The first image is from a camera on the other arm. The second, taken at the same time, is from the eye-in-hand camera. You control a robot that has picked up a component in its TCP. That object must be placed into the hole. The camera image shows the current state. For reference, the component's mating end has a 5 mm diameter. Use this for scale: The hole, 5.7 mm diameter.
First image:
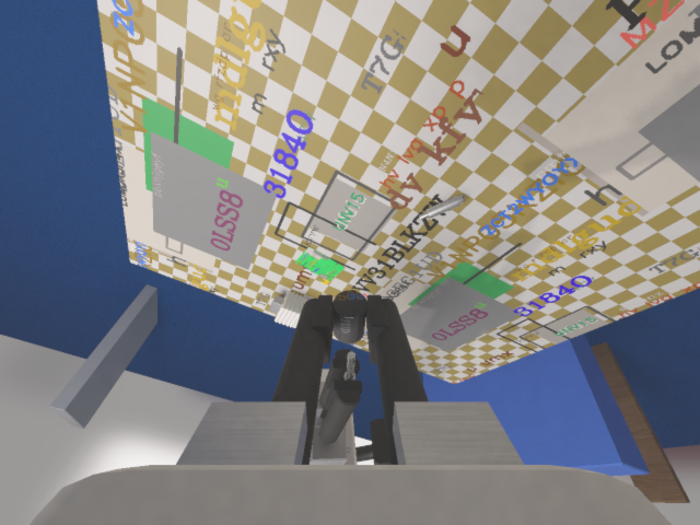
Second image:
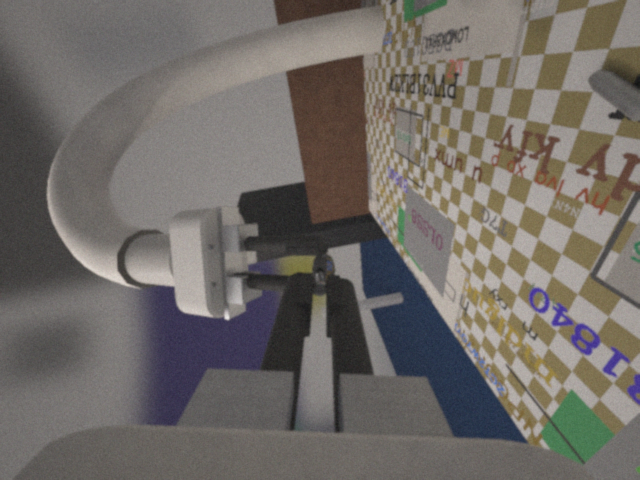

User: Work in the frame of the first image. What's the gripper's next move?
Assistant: Shift the component 3.0 mm to the left. Then slide it straight in.
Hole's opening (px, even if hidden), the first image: (347, 334)
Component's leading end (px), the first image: (351, 355)
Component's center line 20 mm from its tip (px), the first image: (350, 371)
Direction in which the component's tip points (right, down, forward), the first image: [0.04, -0.74, -0.67]
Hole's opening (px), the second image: (320, 271)
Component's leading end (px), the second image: (320, 275)
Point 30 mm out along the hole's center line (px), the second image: (320, 282)
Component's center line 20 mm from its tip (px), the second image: (319, 283)
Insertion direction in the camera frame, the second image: [0.01, -0.12, 0.99]
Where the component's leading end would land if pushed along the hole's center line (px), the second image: (320, 267)
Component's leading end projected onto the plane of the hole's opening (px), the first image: (353, 334)
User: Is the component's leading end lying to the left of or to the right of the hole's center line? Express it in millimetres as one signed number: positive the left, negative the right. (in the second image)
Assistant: -0.2
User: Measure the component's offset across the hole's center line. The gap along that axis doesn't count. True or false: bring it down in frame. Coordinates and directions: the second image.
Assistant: True
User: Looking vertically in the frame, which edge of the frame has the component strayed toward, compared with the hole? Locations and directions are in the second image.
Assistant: The top edge
